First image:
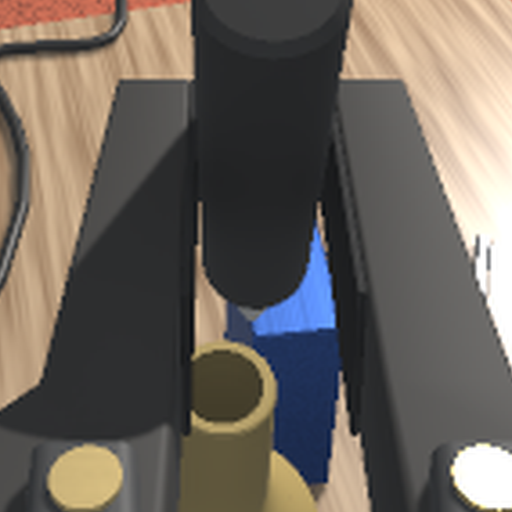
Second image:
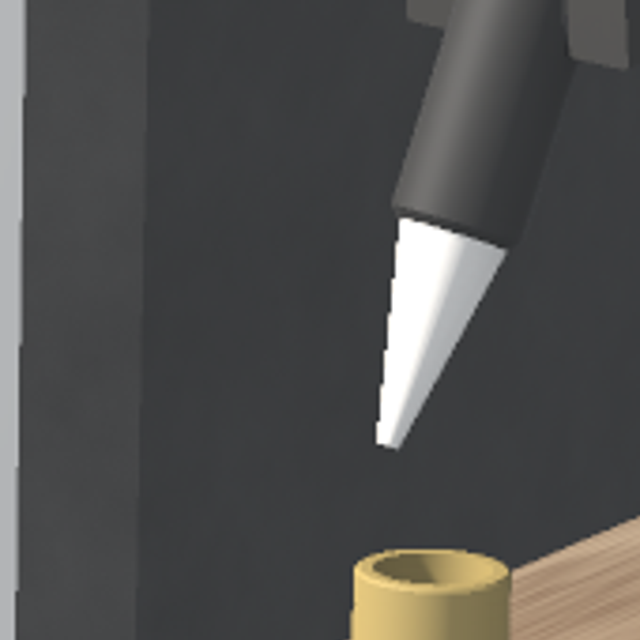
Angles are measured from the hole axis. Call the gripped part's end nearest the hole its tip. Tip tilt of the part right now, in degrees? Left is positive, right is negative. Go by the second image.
+15°
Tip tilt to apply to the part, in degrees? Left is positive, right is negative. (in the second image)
-15°
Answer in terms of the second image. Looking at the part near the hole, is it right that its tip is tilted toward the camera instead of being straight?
Yes
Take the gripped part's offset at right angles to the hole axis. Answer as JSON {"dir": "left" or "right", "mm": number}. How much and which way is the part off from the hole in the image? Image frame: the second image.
{"dir": "left", "mm": 4.8}
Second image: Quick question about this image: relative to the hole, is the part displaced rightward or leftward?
It's displaced leftward.
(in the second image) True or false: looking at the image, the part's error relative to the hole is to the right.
False
